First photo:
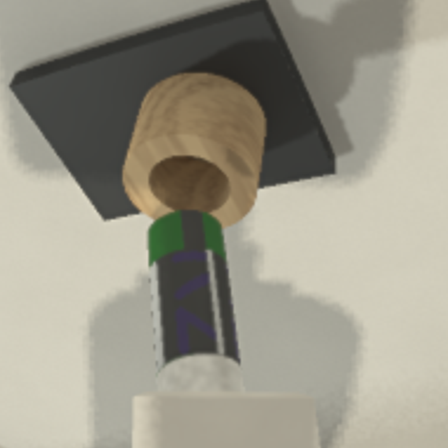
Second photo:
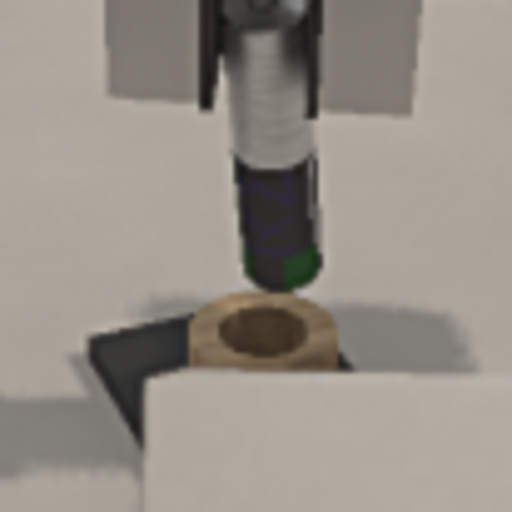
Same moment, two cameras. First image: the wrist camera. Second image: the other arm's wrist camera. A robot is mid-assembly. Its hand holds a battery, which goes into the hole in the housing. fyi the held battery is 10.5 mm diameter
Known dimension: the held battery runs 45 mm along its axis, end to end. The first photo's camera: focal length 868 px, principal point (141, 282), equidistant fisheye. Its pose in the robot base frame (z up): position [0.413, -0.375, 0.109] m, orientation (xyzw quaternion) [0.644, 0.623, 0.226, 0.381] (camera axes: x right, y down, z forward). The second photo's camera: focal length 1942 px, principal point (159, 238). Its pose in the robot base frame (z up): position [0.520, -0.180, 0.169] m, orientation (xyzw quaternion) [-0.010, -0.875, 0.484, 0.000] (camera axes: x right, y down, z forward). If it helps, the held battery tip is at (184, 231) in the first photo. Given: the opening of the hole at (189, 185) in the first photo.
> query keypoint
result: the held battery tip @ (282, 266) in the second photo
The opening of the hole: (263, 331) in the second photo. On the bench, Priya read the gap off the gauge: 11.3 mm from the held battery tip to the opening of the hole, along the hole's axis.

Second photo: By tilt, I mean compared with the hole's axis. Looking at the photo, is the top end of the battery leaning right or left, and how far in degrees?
Left, 4°
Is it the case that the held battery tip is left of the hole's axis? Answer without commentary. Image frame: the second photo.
no
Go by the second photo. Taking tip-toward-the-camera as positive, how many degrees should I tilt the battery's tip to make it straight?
13 degrees
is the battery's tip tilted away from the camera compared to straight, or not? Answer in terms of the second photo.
yes
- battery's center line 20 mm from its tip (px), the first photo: (197, 357)
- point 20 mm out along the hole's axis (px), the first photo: (167, 290)
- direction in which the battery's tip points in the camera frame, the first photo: [-0.05, -0.82, 0.57]
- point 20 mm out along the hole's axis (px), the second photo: (266, 205)
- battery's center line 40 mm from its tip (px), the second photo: (265, 31)
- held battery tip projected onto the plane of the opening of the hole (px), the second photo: (280, 336)
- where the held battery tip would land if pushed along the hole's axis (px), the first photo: (196, 175)
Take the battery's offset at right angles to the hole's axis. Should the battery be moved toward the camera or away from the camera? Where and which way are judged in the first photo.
away from the camera
